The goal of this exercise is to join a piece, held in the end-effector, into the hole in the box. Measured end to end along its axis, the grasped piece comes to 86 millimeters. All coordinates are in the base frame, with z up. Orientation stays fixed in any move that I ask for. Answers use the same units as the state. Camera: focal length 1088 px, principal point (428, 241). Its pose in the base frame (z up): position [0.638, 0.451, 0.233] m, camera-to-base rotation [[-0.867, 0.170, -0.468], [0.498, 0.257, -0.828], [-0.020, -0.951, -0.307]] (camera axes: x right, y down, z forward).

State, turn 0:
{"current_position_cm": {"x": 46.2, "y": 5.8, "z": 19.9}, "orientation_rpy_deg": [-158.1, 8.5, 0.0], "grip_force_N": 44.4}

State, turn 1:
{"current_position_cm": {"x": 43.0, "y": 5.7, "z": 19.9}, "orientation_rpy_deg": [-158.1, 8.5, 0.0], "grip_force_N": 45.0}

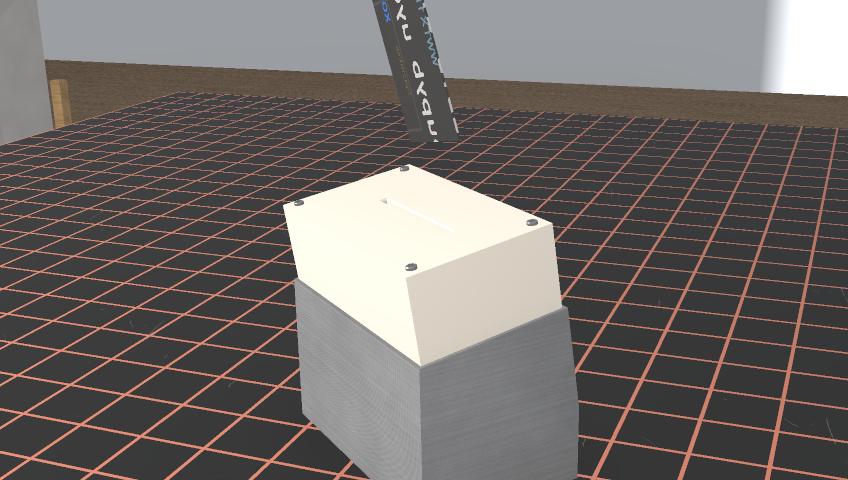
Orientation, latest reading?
[-158.1, 8.5, 0.0]

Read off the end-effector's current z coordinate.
19.9 cm

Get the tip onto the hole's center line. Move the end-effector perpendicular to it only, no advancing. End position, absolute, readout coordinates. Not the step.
{"x": 44.8, "y": 6.5, "z": 19.6}
